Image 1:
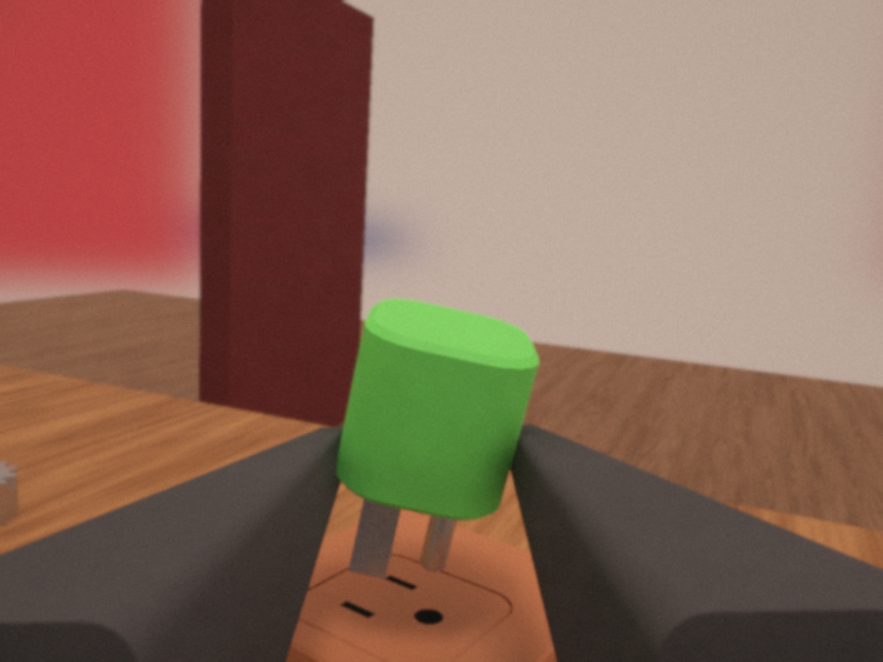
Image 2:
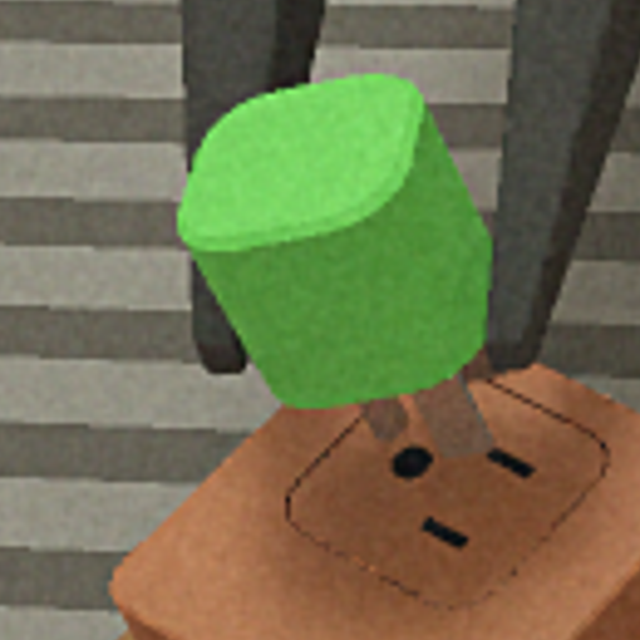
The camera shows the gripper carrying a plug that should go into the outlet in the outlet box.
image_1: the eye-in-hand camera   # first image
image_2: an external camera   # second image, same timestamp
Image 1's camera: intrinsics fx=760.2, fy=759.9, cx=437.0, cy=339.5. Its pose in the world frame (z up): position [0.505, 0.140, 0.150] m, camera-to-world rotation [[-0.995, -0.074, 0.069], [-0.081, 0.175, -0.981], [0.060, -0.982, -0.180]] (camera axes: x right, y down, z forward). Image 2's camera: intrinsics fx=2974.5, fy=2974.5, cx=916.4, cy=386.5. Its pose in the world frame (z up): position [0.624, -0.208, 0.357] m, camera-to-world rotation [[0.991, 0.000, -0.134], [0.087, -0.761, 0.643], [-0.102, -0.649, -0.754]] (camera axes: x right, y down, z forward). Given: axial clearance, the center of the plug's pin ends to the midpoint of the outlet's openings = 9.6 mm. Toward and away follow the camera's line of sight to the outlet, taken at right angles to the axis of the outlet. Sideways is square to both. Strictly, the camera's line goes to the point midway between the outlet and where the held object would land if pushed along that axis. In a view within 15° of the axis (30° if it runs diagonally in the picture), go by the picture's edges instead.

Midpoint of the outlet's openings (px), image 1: [402, 605]
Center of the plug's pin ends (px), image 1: [399, 559]
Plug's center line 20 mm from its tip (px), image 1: [423, 456]
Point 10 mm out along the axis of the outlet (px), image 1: [405, 553]
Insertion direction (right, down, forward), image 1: [-0.06, 0.98, 0.18]
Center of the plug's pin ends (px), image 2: [438, 421]
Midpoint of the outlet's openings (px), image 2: [446, 481]
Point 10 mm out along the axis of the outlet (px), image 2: [428, 429]
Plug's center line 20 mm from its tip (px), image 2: [375, 303]
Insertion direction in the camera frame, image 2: [0.10, 0.65, 0.75]
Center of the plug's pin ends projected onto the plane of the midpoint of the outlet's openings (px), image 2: [455, 471]
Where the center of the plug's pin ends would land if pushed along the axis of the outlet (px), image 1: [396, 609]
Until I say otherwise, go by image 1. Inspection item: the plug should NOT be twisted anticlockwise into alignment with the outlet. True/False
True
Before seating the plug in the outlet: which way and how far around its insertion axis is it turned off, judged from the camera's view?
counterclockwise 35°
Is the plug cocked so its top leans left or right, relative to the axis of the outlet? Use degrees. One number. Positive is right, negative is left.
9
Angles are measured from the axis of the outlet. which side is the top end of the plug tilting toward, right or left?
right
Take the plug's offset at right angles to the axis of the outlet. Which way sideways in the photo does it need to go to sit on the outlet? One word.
right
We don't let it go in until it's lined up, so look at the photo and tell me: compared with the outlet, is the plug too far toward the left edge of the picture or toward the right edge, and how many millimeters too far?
Toward the left edge, 1.0 mm
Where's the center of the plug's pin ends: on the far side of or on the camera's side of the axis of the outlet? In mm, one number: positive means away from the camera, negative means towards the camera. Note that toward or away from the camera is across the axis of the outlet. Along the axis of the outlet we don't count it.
-1.5
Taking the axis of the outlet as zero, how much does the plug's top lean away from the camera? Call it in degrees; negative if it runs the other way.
-5
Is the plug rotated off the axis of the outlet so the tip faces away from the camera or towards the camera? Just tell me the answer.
Away
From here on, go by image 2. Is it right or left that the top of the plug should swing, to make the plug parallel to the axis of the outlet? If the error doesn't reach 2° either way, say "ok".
Right
